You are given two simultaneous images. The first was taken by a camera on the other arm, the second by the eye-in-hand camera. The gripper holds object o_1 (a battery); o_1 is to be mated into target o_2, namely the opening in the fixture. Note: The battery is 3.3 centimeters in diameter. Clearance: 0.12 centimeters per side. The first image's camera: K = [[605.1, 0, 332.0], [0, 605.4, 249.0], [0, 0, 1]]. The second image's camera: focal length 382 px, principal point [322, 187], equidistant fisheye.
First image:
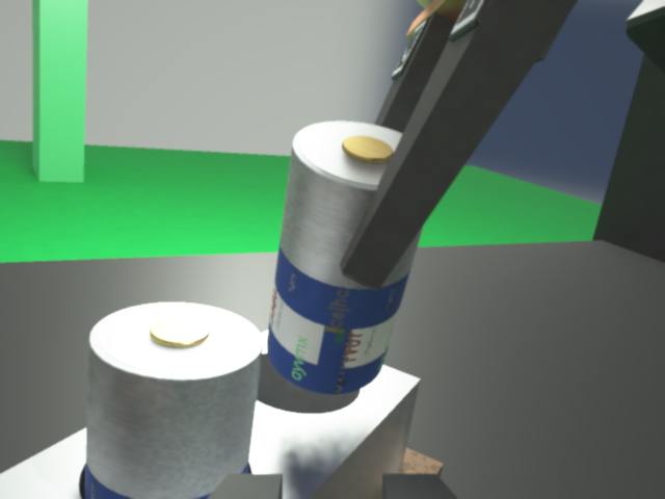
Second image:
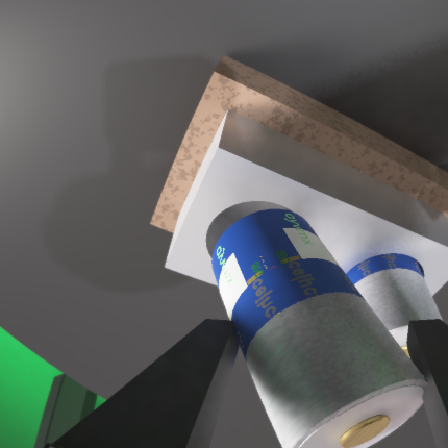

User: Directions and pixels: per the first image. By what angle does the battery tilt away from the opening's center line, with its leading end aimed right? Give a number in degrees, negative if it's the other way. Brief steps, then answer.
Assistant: Leading end at [325, 349]
50 mm back along its center line: [357, 194]
If it were straight, that would be at [352, 172]
The difference has a component of 6.9 px right
At about 4.12 px/mm, that's 6.9 / 4.12 = 1.7 mm
Its rear end leans asin(1.7 / 50) = 2° that way, so its leading end points left
Final answer: -2
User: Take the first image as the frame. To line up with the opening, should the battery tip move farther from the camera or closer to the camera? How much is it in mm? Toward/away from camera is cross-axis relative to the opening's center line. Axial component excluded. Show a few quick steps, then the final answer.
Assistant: The first image: leading end at [325, 349], opening at [299, 379]
The second image: leading end at [264, 254], opening at [258, 244]
Let g be the gap along the axis, d the offset away from the first image's camera, and s the offset to the right in the first image
s ≈ 6.0 mm
In the first image it looks 9.1 mm out along the axis: 0.87 g + 0.49 d - 0.01 s = 9.1
In the second image it looks 2.0 mm across the axis (right is positive): -1.0 d - 0.03 s = 2.0
Solving: g = 11.8 mm, d = -2.2 mm
Final answer: farther, 2.2 mm
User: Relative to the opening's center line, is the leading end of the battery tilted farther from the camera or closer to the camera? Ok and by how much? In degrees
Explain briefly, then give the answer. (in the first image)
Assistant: If it were straight, the battery would be seen about 64° from end-on
It's seen about 46° from end-on
Its rear end leans 64 - 46 = 18° closer to the camera, so its leading end points farther from the camera
Final answer: farther, 18°
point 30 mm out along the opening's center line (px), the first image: [313, 282]
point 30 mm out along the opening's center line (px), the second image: [258, 313]
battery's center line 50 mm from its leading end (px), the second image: [339, 389]
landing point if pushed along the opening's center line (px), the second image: [264, 230]
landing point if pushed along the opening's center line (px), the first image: [319, 386]
